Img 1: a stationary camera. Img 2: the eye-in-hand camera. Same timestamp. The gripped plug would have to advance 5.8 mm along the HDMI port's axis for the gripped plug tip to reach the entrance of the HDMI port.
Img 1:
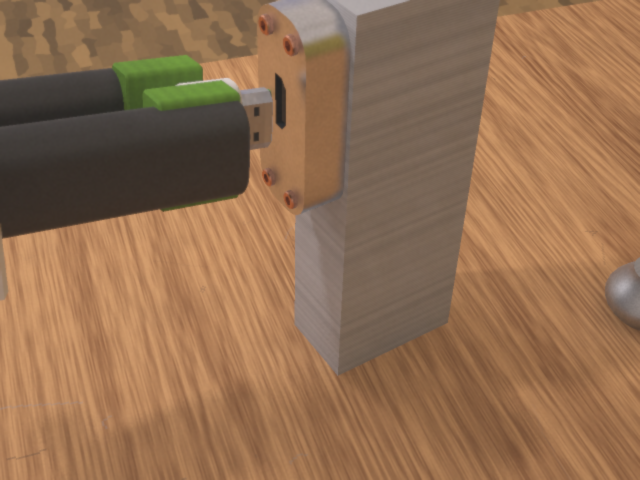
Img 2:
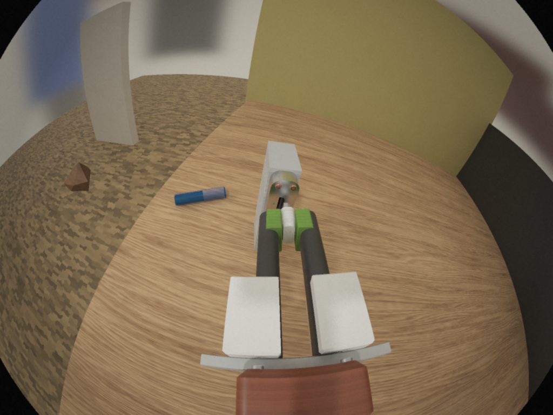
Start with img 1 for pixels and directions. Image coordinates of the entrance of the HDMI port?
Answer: x=280, y=103
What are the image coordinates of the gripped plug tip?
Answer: x=268, y=118
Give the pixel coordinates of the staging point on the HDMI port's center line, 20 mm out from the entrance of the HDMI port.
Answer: x=206, y=127
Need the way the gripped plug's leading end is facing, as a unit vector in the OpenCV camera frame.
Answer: [0.87, -0.19, 0.46]
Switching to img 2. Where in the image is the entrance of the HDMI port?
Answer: x=280, y=203
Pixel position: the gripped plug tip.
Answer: x=286, y=209
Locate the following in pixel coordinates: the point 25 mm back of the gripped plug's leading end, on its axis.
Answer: x=288, y=232
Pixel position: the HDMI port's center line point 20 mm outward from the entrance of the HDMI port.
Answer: x=282, y=223
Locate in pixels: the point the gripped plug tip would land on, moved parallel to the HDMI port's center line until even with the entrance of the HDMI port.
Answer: x=285, y=204
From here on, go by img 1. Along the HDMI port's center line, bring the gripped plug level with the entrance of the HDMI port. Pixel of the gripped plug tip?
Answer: x=289, y=111
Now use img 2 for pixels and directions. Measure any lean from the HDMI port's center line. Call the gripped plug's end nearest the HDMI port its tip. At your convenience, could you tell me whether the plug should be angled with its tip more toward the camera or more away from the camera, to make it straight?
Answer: Toward
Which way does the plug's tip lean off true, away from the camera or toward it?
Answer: Away
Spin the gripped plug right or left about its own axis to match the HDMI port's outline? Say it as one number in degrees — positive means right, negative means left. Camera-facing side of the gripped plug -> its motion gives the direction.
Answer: 11
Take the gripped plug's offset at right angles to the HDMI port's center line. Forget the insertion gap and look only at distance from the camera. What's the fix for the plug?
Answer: Move it toward the camera.
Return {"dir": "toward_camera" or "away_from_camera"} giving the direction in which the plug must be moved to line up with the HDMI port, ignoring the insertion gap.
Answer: {"dir": "toward_camera"}
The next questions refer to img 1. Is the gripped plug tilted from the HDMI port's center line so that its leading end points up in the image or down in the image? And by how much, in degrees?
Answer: Down, 9°
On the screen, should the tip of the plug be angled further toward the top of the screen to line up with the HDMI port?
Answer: Yes
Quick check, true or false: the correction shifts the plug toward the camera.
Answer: False
